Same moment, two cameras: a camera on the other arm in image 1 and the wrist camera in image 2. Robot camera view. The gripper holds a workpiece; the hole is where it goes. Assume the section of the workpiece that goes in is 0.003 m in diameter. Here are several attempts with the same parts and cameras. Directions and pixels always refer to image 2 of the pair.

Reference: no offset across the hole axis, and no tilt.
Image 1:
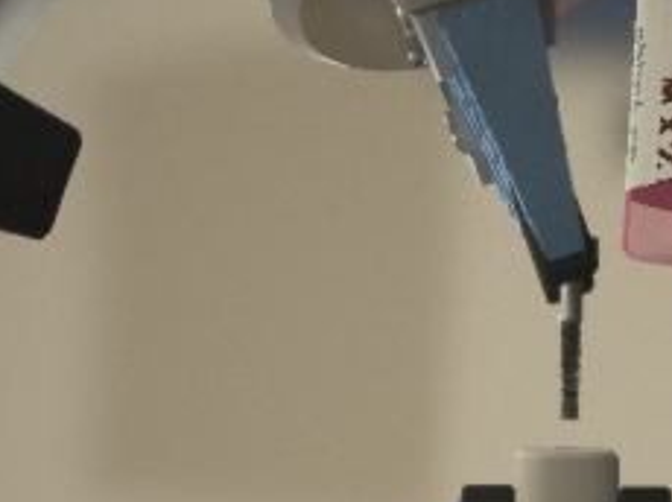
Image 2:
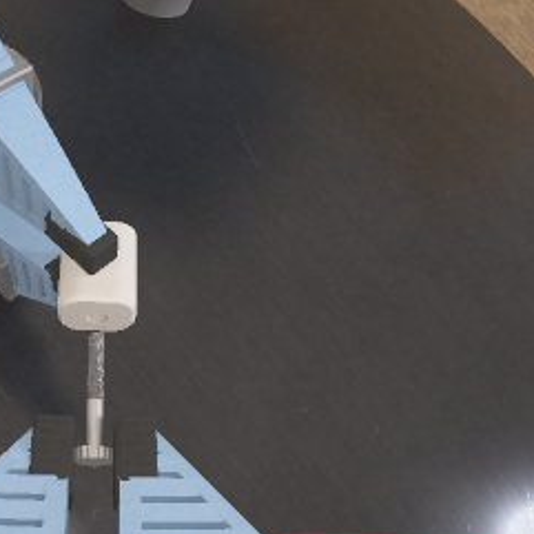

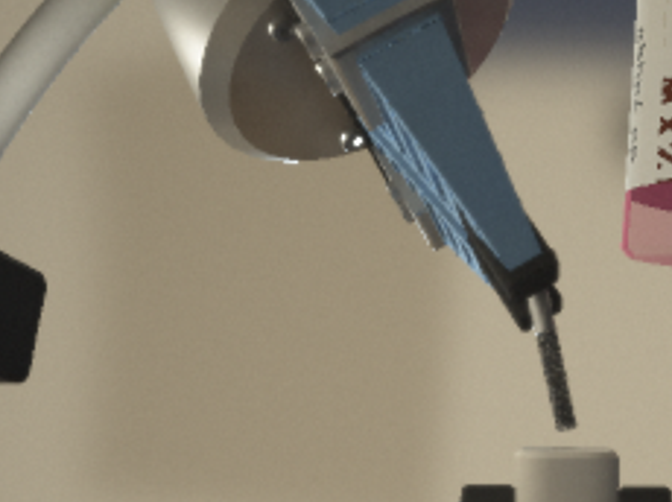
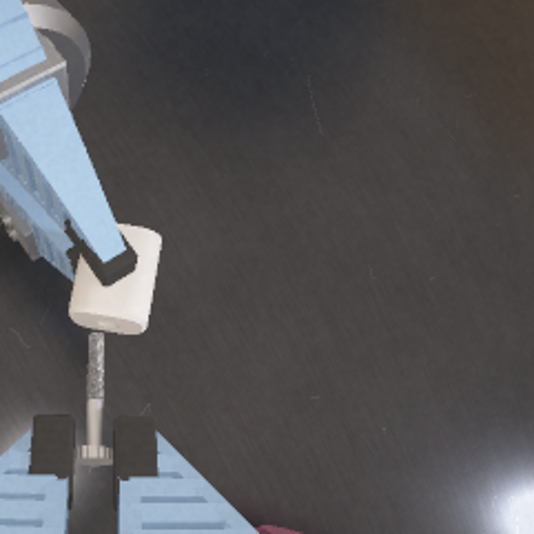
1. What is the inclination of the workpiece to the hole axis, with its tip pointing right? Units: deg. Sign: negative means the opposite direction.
-8

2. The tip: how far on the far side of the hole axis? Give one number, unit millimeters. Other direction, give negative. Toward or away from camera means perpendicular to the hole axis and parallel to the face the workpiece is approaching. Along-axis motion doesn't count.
-0.3

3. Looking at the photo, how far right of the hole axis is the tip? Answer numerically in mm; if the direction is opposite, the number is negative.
-1.6
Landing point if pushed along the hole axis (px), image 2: (99, 322)
